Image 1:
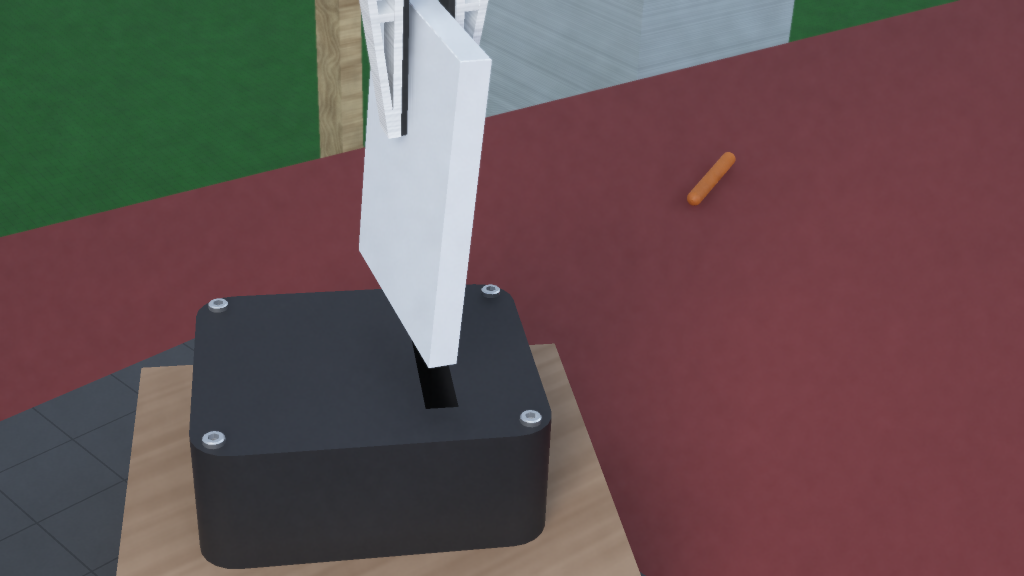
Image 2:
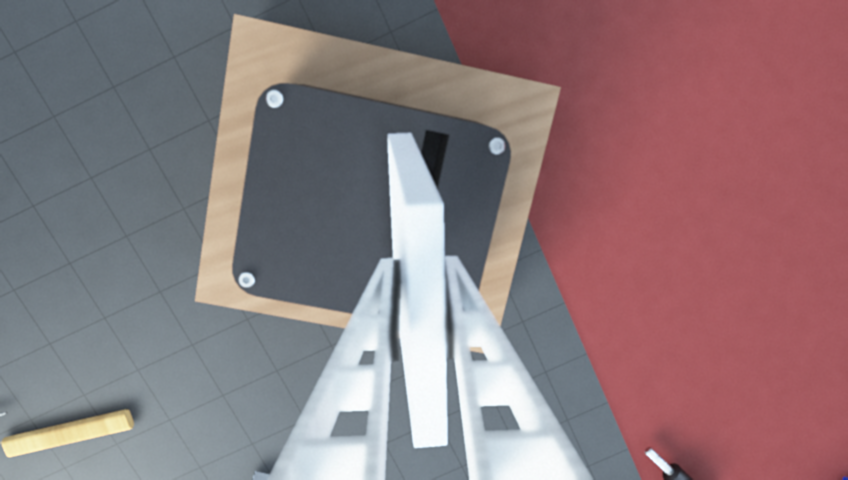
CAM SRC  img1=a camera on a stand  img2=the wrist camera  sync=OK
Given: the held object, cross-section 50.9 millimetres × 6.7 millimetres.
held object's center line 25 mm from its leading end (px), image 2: (408, 245)
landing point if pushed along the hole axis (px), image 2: (402, 209)
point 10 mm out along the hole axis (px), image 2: (422, 217)
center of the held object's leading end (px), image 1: (404, 304)
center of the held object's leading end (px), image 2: (402, 217)
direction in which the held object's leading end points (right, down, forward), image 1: [-0.12, 0.83, 0.55]
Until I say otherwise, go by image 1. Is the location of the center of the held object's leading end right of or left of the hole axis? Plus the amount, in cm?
0.6 cm left
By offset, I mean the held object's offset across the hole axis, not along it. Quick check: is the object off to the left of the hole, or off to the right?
It's off to the left.
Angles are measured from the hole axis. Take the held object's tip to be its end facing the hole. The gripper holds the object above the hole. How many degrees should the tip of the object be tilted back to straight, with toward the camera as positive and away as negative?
+4°
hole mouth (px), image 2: (420, 211)
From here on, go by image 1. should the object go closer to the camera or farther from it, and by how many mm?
farther from the camera, 1 mm
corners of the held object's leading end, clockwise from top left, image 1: (358, 250), (383, 247), (456, 364), (428, 368)
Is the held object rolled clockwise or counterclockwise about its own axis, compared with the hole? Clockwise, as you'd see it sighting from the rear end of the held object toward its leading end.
counterclockwise
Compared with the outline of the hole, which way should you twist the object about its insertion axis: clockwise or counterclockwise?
Twist it clockwise.
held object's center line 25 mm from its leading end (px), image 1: (412, 215)
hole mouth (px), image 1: (429, 348)
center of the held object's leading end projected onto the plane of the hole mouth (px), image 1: (405, 351)
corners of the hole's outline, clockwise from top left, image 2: (425, 129), (449, 134), (415, 288), (393, 284)
